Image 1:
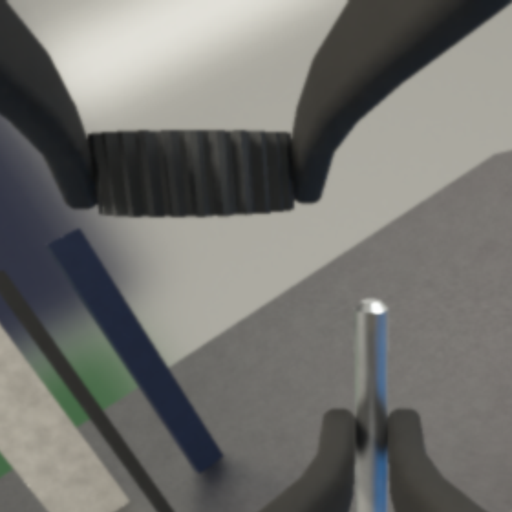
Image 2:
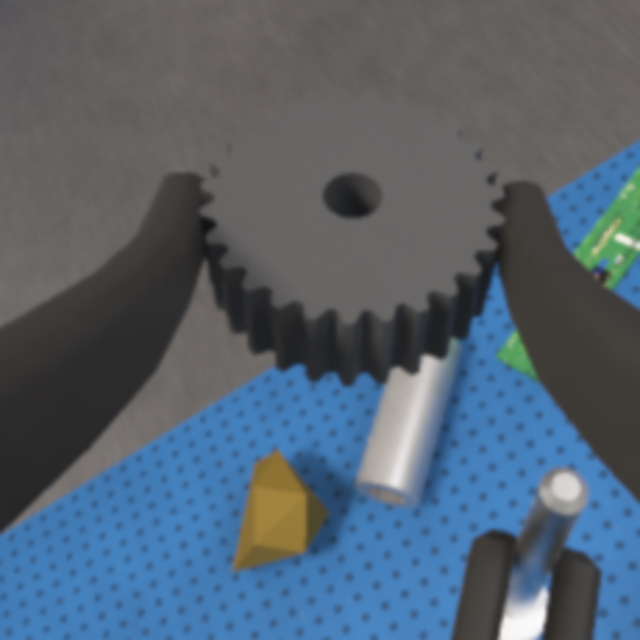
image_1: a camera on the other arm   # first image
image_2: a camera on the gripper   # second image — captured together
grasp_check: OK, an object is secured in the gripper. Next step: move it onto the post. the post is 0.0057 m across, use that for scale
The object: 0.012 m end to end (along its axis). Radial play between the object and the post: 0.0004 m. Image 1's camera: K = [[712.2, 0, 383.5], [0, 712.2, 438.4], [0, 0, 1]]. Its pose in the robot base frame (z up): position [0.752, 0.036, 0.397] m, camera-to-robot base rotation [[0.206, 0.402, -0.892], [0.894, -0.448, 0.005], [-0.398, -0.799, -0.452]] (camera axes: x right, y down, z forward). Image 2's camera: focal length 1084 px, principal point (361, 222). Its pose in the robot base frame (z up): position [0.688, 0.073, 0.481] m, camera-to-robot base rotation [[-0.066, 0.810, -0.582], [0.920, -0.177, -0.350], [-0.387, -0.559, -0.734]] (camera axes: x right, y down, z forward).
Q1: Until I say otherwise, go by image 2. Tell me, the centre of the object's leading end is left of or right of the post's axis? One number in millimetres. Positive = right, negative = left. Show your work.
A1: Leading end at (350, 263), post at (566, 486)
Gap along the axis ≈ 12.5 mm
Pushed straight on, it lands at (349, 317)
Its miss has a component of 245.3 px left
Scale that way ≈ 8.31 px/mm
Offset = 245.3 / 8.31 = 29.5 mm
So: -29.5

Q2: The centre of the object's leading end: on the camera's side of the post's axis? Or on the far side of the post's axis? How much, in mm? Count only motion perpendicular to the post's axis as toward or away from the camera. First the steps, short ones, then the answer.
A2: Image 2: leading end at (350, 263), post at (566, 486)
Image 1: leading end at (199, 210), post at (370, 301)
Let g be the gap along the axis, d the offset away from image 2's camera, and s the offset to the right in image 2
s ≈ -29.5 mm
In image 2 it looks 11.9 mm out along the axis: 0.42 g + 0.87 d + 0.24 s = 11.9
In image 1 it looks 15.7 mm out along the axis: 0.97 g + 0.23 d + 0.01 s = 15.7
Solving: g = 12.8 mm, d = 15.6 mm
So: 15.6 mm to the far side

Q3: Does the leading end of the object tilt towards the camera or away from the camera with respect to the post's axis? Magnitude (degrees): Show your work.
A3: If it were straight, the object would be seen about 33° from end-on
It's seen about 36° from end-on
Its rear end leans 36 - 33 = 3° away from the camera, so its leading end points towards the camera
So: 3° towards
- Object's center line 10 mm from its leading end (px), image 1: (193, 149)
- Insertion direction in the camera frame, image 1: [0.00, 0.91, 0.41]
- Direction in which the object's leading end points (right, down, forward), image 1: [0.01, 0.93, 0.37]
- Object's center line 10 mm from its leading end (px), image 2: (352, 209)
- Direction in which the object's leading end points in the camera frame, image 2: [-0.02, 0.62, 0.78]
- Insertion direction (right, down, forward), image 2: [-0.02, 0.58, 0.81]
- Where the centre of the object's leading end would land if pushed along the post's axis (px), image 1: (206, 282)

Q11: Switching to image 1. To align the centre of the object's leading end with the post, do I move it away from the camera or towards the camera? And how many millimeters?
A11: 18.6 mm towards

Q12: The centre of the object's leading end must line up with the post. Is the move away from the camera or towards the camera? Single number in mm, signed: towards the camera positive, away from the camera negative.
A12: 18.6
